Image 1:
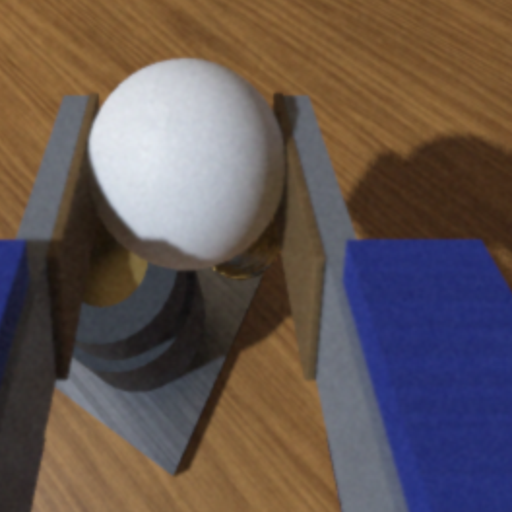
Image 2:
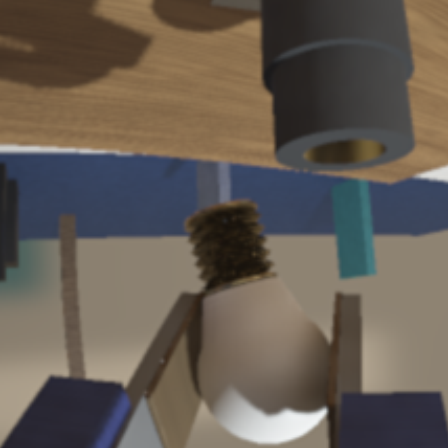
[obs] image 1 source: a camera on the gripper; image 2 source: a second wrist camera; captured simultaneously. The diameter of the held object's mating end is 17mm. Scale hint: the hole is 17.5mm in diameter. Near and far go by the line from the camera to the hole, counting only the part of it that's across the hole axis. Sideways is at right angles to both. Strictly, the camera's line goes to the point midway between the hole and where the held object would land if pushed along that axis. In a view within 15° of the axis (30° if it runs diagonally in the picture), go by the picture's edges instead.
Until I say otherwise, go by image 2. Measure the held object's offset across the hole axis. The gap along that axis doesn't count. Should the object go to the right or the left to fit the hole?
It should go to the right.
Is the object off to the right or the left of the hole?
It's off to the left.
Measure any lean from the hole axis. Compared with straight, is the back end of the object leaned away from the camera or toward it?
Toward the camera
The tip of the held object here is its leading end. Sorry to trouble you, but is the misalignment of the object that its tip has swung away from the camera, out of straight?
Yes
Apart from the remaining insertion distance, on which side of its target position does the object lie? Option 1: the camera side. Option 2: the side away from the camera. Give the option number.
2
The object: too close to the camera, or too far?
Too far
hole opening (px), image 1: [105, 258]
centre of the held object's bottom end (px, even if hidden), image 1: [241, 232]
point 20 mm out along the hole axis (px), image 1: [84, 225]
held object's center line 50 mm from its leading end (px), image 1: [154, 116]
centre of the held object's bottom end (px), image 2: [220, 213]
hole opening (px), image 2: [345, 152]
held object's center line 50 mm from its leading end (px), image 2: [288, 436]
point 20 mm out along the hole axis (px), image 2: [353, 246]
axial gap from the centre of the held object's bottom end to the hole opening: 9.9 mm
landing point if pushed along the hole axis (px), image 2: [218, 168]
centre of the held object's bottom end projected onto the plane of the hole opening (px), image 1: [243, 248]
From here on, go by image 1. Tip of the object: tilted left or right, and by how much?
Right by 11°
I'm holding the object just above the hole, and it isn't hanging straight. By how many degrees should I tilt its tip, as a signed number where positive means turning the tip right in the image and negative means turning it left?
-11°
